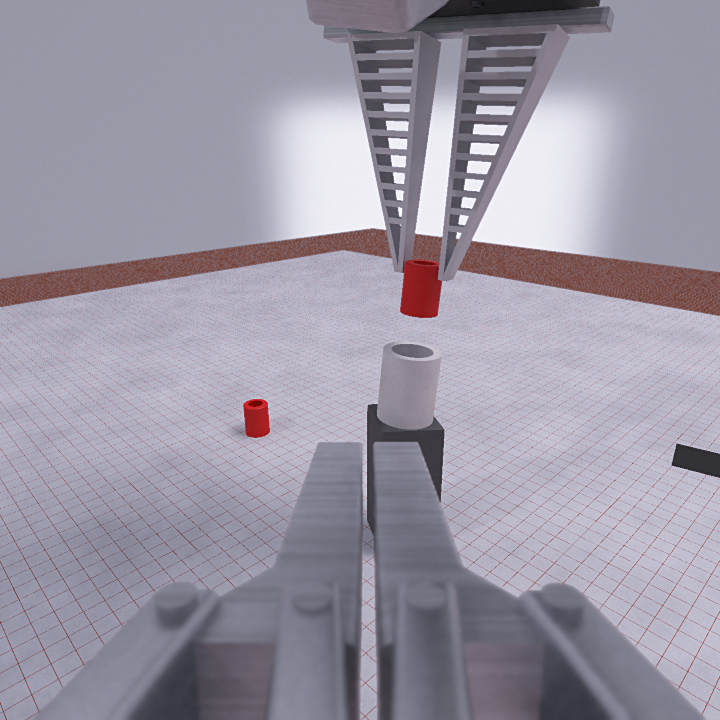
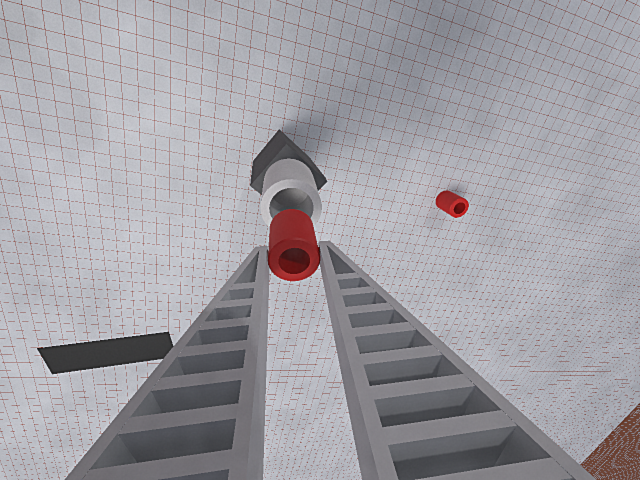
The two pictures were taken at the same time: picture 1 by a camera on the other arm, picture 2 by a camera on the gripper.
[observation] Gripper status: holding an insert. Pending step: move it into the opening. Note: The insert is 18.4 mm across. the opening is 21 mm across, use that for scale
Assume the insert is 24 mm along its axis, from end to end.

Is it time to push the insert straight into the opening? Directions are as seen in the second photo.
Yes. It's lined up and straight, so push it straight in.
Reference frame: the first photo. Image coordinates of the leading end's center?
(418, 312)
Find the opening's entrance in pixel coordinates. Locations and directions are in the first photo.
(412, 350)
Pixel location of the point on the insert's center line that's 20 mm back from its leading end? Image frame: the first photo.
(423, 271)
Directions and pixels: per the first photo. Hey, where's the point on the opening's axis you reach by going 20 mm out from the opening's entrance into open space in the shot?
(417, 311)
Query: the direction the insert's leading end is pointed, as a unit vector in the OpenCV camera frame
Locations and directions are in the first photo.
[-0.08, 0.94, 0.34]
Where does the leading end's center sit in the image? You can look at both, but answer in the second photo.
(291, 229)
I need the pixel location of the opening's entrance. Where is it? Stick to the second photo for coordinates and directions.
(291, 208)
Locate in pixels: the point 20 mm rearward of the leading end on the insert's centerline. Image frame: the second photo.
(293, 254)
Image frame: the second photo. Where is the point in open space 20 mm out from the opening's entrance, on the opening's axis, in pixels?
(293, 228)
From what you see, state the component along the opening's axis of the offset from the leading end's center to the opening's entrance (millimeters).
19.3 mm
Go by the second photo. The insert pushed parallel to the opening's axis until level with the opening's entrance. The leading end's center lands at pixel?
(290, 210)
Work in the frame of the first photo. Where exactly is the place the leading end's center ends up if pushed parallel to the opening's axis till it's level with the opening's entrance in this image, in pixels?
(414, 350)
